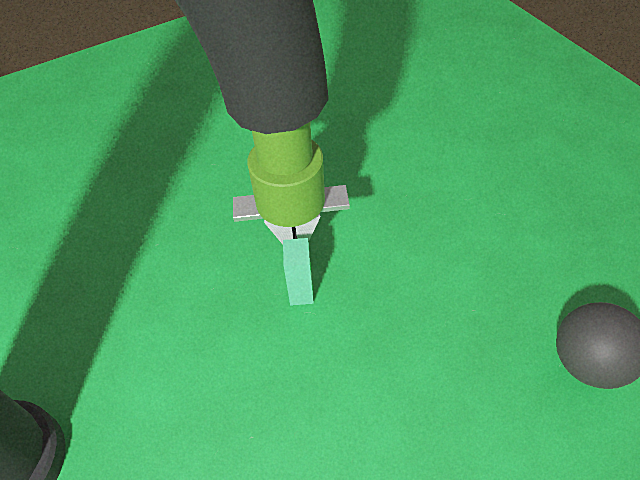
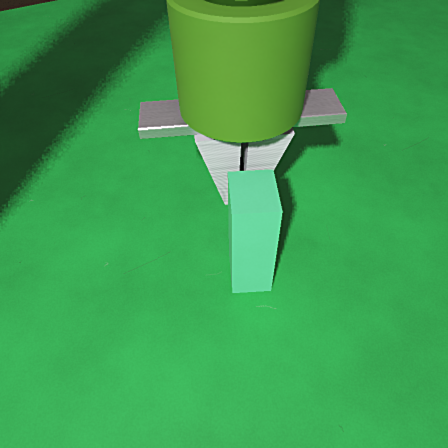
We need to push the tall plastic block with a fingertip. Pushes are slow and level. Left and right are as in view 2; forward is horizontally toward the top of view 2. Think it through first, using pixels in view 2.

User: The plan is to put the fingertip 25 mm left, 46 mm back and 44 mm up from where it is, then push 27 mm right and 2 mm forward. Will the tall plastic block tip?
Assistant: Center of mass: [251, 236]
Path: [188, 204] to [246, 200]
The push is 58 mm up, and the edge of the base is 11 mm past the center of mass.
Tipping takes table friction over about 0.2, and most tables have more.
Answer: Yes.
